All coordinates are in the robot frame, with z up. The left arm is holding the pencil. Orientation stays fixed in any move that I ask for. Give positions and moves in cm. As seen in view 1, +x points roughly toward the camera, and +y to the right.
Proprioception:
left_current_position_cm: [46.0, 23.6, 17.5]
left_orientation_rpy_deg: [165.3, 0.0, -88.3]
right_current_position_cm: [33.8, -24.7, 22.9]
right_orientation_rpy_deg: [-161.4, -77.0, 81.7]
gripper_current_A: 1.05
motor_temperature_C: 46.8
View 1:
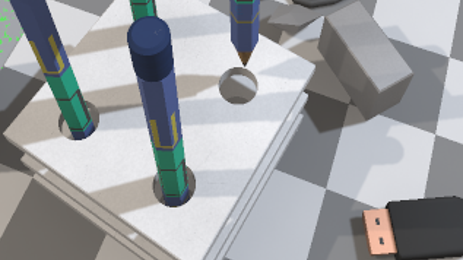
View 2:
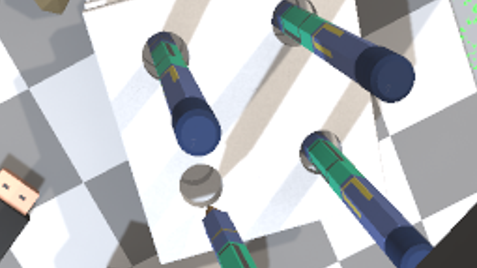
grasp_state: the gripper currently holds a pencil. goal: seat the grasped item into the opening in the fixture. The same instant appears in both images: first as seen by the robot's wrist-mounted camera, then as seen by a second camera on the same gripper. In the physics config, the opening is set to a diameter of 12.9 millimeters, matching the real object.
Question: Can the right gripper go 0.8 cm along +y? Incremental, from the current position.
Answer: [0.0, 0.8, 0.0]
